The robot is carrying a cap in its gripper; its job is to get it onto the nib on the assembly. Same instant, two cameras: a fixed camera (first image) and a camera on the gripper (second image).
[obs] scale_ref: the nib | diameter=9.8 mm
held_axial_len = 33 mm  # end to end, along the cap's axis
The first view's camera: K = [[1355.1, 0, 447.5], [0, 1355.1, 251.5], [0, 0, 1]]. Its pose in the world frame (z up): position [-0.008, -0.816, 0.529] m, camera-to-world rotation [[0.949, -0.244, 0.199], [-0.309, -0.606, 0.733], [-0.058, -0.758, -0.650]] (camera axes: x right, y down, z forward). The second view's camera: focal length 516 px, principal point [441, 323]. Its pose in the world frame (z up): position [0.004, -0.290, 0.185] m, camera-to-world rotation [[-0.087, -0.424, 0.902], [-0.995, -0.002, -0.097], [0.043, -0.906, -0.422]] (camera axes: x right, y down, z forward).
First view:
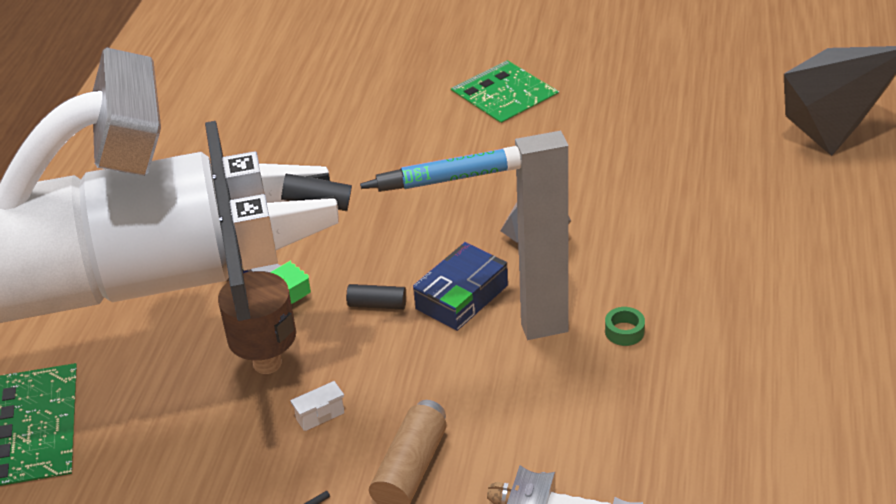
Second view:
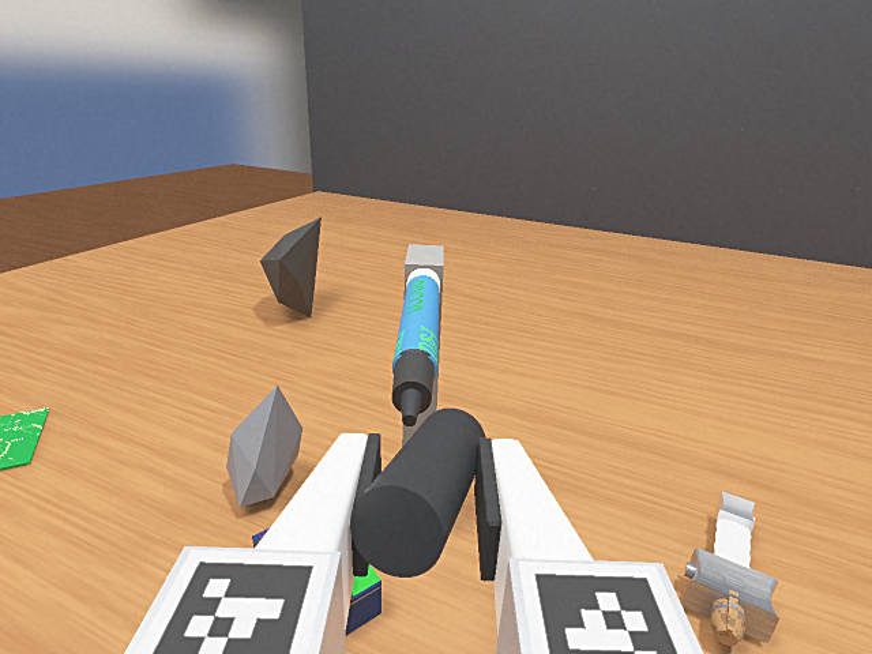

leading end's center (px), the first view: [349, 198]
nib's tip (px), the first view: [360, 186]
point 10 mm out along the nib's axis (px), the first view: [340, 190]
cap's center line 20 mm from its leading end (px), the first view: [309, 190]
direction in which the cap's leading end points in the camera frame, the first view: [0.98, 0.18, 0.09]
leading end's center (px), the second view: [452, 440]
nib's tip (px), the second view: [409, 420]
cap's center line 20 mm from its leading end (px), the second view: [423, 487]
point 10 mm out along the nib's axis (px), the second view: [405, 452]
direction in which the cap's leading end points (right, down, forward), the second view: [0.25, -0.16, 0.95]
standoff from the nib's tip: 7 mm
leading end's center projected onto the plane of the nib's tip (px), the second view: [452, 419]
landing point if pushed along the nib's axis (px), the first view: [363, 195]
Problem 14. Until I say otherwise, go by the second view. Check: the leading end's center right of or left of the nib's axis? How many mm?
9 mm right
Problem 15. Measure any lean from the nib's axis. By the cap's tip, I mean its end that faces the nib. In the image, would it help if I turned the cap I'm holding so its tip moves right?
No
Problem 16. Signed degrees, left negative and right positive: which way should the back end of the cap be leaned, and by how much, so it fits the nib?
+15°
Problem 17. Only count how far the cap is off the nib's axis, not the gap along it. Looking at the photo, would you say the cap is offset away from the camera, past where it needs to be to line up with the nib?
No
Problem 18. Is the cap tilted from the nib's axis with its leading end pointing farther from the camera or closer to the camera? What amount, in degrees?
15° farther
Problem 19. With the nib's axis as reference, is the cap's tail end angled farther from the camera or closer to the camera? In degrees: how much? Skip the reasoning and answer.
15° closer
